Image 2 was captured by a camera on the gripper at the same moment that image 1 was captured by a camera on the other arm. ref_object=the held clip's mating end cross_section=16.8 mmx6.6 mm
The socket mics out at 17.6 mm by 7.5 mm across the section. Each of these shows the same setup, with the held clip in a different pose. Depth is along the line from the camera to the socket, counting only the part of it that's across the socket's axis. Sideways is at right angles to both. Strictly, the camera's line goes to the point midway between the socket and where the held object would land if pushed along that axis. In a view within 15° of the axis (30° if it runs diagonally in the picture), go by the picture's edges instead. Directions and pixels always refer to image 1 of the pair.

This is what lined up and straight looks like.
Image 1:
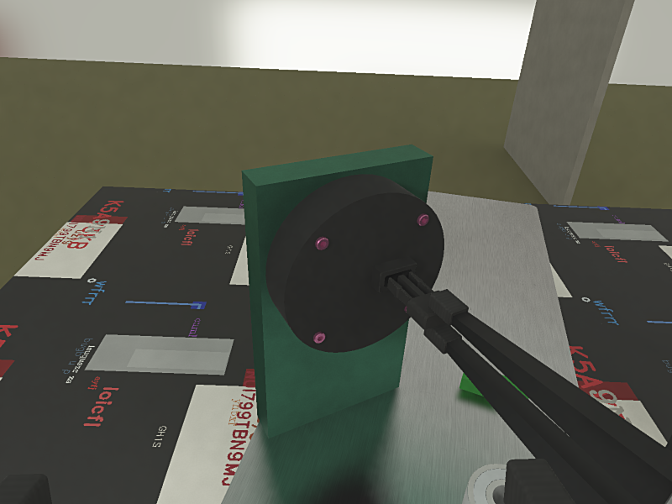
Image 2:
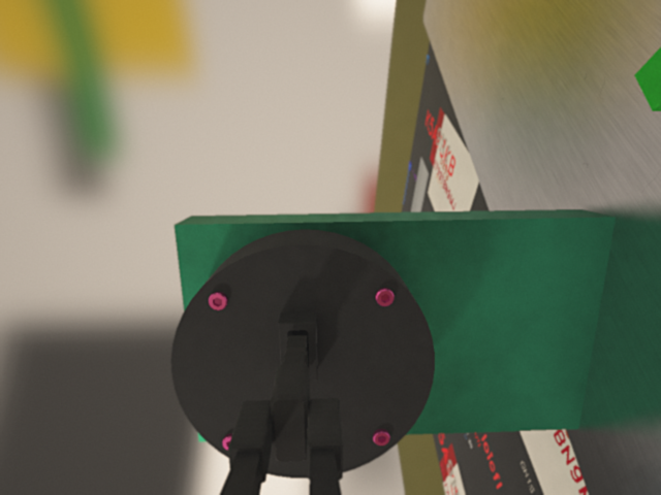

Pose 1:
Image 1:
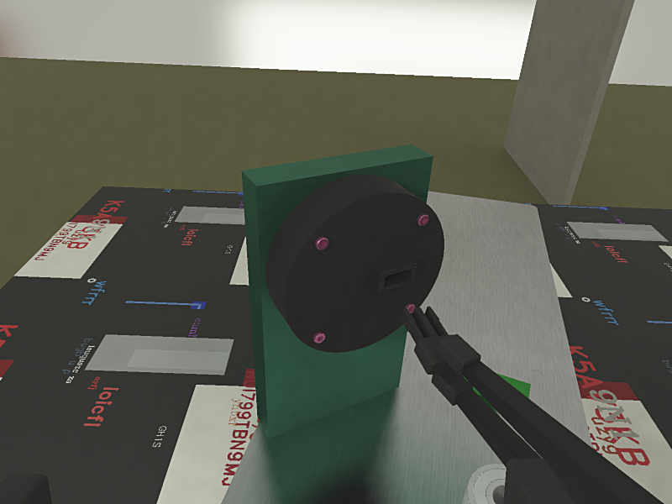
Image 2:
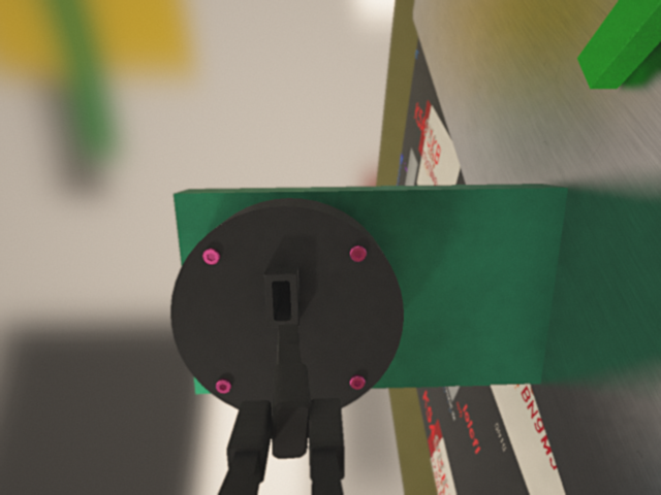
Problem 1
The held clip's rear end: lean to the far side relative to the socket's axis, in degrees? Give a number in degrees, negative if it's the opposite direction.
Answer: -2
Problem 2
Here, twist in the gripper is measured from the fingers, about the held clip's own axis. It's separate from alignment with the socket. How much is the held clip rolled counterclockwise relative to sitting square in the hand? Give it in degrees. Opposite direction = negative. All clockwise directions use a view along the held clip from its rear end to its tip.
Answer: -6
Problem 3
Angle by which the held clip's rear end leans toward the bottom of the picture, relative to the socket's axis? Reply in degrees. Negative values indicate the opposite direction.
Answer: +12
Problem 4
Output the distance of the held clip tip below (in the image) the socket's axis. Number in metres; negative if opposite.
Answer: +0.007
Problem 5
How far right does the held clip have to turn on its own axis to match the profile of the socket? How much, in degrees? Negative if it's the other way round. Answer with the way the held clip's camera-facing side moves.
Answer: -5
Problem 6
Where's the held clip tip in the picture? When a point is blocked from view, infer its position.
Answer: (415, 311)

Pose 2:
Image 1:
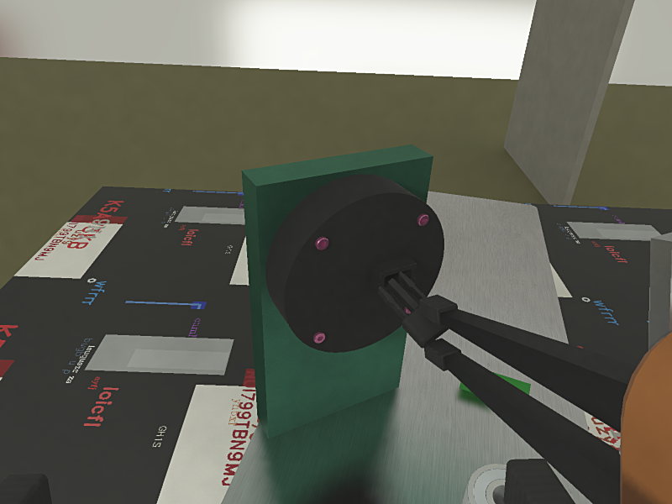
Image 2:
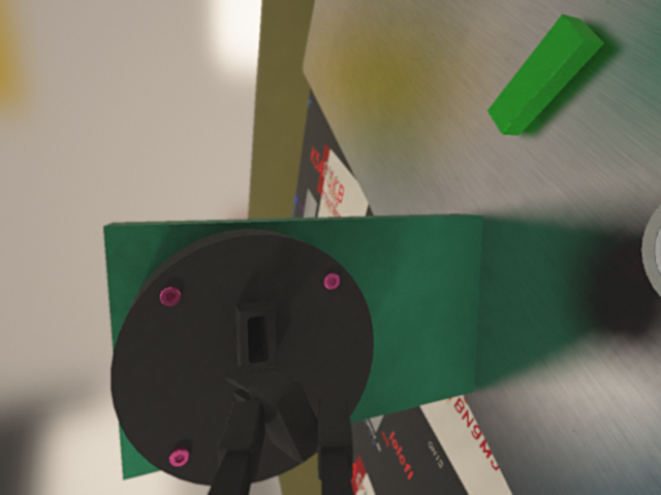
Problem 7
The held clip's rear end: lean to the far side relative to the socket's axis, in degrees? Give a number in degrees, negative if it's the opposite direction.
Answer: +19
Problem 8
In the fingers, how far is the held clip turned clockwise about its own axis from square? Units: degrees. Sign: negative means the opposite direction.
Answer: -25
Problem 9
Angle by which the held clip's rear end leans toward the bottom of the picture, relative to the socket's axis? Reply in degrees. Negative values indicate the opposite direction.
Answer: +3
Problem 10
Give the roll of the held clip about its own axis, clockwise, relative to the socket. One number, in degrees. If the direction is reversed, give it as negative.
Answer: -20
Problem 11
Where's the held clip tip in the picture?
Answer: (389, 282)

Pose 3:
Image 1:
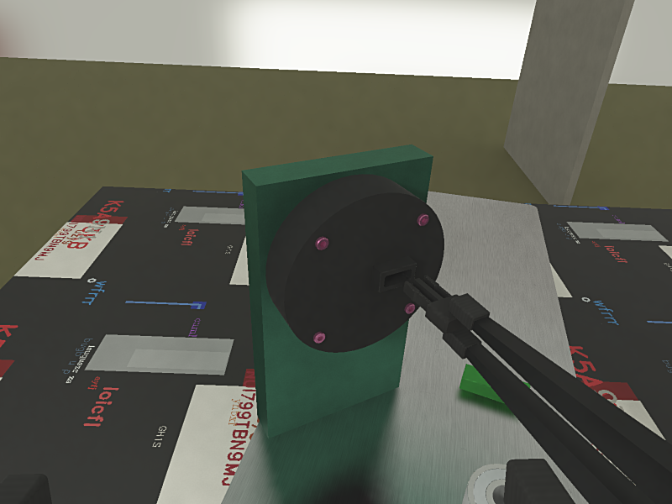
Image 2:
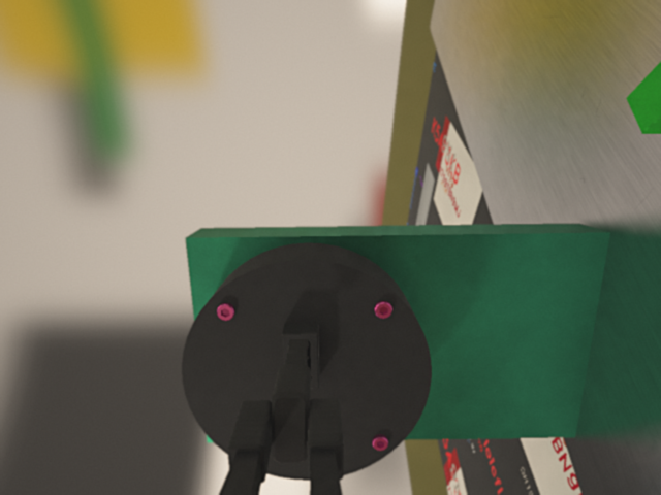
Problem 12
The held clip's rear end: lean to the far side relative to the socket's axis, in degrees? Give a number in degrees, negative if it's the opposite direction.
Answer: +3
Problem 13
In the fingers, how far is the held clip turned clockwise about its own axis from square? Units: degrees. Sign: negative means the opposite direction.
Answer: +2
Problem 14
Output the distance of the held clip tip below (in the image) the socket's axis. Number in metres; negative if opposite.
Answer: -0.004
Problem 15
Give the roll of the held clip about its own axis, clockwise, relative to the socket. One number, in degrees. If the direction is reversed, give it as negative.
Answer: +2
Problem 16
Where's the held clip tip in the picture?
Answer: (415, 283)

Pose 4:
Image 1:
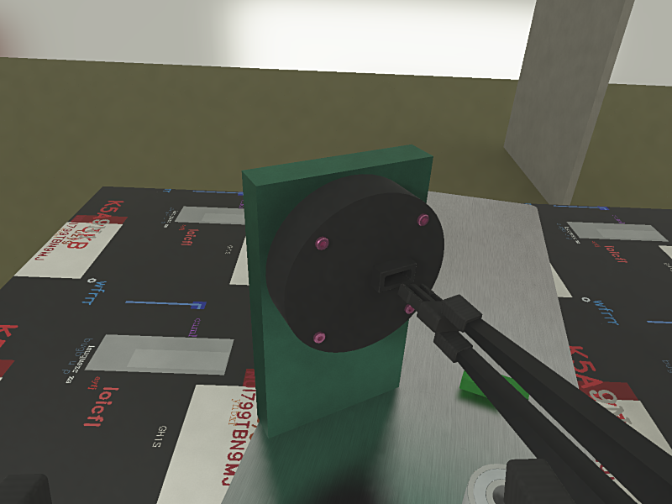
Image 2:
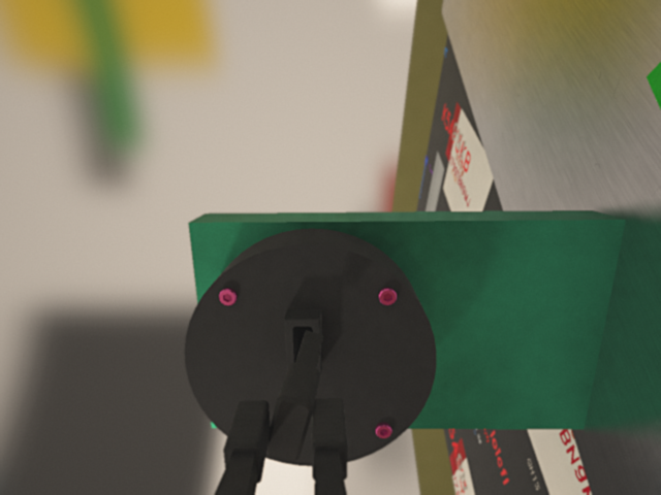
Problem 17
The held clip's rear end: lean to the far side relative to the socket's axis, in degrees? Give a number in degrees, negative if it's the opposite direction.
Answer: -5
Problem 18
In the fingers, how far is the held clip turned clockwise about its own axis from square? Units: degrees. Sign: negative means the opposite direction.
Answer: +15
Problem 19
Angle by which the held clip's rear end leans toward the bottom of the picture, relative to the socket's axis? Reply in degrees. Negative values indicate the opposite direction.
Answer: -2
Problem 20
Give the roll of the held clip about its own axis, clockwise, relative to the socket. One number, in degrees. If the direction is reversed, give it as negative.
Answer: +15
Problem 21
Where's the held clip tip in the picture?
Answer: (410, 288)
